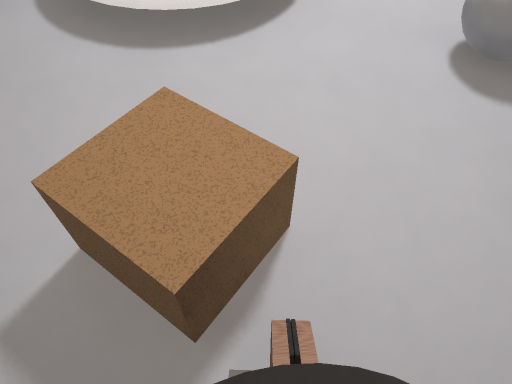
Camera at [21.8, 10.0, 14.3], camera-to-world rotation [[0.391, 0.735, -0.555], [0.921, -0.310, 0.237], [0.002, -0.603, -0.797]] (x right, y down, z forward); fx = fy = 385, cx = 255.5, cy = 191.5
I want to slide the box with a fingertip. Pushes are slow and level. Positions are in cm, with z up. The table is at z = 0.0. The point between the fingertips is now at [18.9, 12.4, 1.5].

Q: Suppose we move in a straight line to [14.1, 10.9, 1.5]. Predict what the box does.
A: It slides along with almost no turn.
